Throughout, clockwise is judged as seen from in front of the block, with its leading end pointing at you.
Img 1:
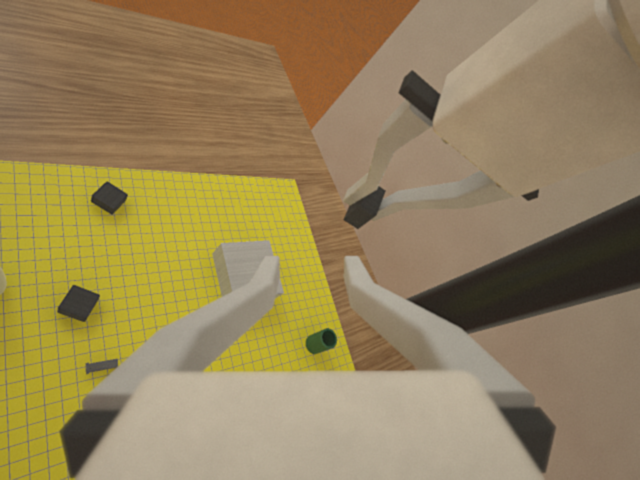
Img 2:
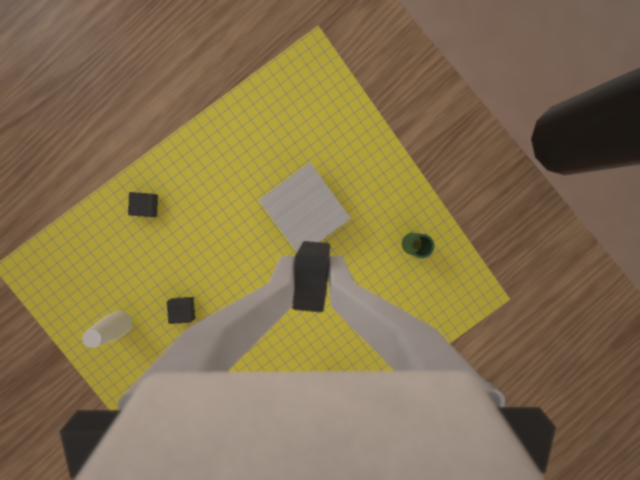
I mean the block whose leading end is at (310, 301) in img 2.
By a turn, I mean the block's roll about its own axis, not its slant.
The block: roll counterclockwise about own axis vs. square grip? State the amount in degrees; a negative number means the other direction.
6

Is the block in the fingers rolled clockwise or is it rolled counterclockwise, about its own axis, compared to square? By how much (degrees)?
counterclockwise, 6°
